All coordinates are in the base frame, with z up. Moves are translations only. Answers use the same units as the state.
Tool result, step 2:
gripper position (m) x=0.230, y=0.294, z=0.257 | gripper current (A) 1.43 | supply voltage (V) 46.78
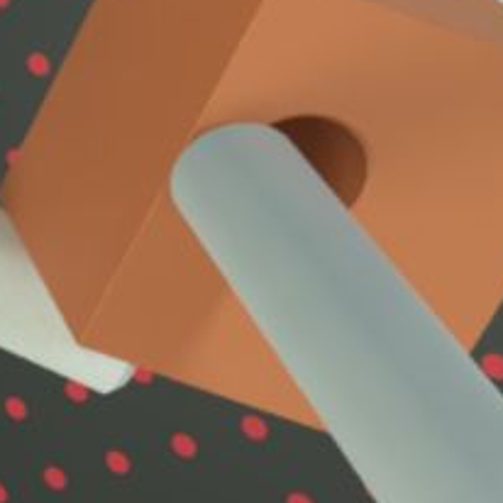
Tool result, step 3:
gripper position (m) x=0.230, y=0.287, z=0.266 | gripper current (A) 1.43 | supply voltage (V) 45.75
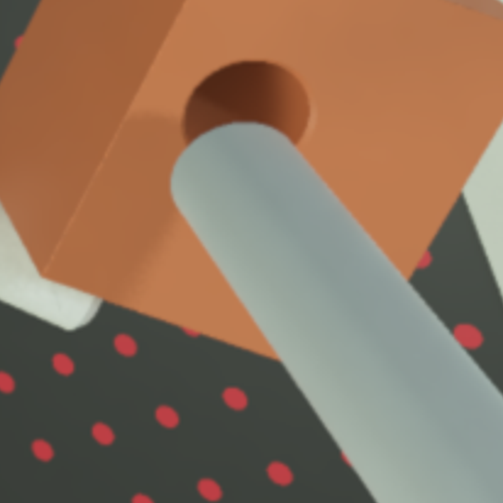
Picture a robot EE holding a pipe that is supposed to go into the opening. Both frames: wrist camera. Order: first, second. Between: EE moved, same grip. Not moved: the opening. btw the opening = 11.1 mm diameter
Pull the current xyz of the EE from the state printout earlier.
x=0.230, y=0.287, z=0.266
